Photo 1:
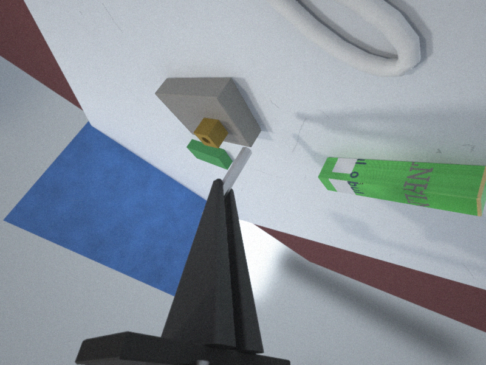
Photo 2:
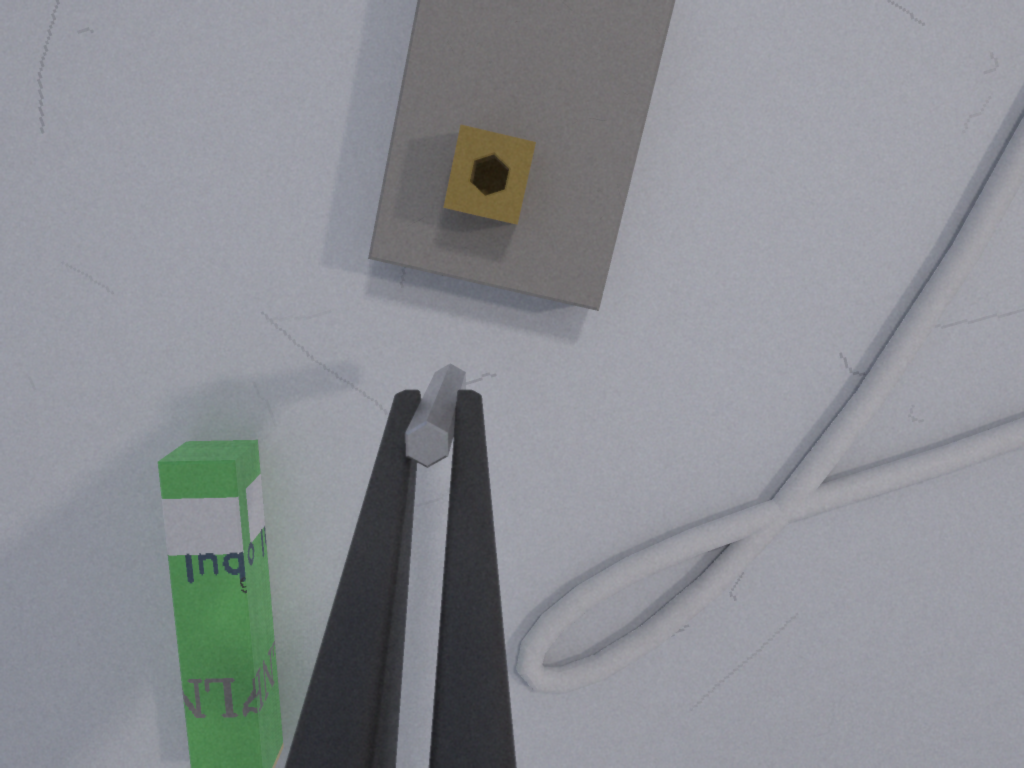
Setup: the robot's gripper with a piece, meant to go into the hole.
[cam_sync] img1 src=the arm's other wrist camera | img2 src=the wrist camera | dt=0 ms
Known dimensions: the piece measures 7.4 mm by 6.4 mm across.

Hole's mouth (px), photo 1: (205, 140)
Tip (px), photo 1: (247, 149)
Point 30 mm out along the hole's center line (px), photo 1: (184, 172)
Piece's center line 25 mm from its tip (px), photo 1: (228, 181)
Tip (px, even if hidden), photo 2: (450, 380)
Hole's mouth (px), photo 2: (489, 175)
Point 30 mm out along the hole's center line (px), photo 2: (484, 167)
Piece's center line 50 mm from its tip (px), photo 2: (427, 443)
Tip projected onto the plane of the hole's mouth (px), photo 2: (450, 380)
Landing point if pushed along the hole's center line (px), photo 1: (247, 149)
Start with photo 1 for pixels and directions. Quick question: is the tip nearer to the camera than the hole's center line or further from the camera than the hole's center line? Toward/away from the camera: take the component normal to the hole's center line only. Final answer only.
Nearer
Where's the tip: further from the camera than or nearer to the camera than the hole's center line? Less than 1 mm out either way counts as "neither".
Nearer
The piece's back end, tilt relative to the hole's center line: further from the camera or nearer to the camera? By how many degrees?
0°
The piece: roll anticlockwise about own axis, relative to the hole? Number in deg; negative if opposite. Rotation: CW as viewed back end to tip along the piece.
+13
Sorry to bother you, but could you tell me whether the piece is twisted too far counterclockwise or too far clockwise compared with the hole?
Counterclockwise
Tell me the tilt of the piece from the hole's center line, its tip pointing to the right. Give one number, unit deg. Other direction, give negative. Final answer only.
0
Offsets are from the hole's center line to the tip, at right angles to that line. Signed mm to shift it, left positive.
28.2 mm
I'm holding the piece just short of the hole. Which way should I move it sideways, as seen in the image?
Left.
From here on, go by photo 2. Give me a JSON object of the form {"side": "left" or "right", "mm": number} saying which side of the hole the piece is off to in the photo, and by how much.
{"side": "left", "mm": 8.3}
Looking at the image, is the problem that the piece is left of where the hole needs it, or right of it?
It's left of it.
